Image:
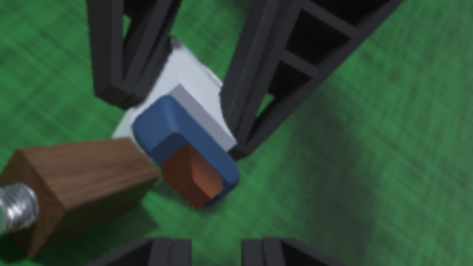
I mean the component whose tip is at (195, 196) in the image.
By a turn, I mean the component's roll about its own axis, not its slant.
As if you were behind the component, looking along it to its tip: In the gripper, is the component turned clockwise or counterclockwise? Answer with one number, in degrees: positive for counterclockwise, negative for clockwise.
18
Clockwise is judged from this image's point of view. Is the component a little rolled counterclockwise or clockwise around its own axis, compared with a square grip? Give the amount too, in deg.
18 degrees clockwise
